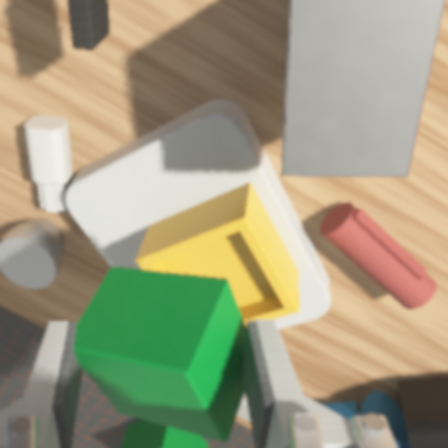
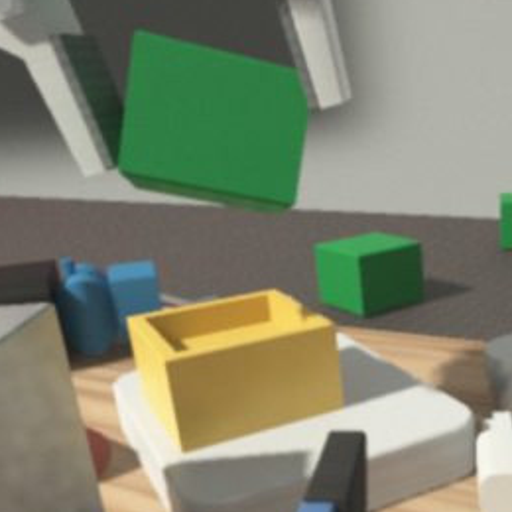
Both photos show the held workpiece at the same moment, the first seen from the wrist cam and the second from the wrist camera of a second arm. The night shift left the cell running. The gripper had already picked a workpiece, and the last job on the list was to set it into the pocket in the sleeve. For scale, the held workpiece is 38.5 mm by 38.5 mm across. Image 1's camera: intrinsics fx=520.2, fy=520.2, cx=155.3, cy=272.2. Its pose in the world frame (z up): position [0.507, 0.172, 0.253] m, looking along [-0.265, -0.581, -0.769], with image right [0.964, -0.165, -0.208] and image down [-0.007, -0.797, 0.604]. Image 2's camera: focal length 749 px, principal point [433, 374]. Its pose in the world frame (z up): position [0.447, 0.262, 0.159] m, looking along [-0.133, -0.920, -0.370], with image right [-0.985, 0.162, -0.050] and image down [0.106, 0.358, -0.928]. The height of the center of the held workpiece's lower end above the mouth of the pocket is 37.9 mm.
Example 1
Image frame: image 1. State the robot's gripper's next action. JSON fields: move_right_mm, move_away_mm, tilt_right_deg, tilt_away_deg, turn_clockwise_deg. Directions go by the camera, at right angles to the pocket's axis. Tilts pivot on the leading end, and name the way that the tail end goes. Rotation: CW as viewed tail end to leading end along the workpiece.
{"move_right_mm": 8.4, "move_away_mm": 19.1, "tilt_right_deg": 10, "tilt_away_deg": -17, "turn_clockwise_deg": -16}
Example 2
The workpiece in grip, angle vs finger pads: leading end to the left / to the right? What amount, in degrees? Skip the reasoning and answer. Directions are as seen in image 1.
right, 24°
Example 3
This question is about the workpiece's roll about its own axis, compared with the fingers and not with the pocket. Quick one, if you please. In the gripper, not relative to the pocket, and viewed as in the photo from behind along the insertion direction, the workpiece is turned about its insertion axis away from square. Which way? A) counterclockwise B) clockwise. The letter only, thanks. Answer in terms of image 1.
A
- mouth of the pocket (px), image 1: [217, 286]
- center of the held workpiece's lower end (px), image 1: [186, 310]
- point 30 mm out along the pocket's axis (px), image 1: [206, 341]
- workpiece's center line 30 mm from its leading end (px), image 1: [147, 394]
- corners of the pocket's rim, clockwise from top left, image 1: [149, 265], [239, 230], [285, 308], [197, 333]
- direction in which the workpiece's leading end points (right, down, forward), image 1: [0.40, -0.75, 0.53]
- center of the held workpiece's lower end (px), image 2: [208, 197]
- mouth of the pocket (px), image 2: [227, 319]
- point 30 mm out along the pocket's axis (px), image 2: [210, 216]
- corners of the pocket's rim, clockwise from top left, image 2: [143, 317], [267, 293], [315, 322], [176, 352]
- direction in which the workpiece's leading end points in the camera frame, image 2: [-0.16, 0.98, 0.11]
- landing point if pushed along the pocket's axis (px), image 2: [231, 341]
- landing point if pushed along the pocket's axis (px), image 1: [203, 242]
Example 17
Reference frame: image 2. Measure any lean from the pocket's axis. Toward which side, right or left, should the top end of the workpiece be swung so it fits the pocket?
left
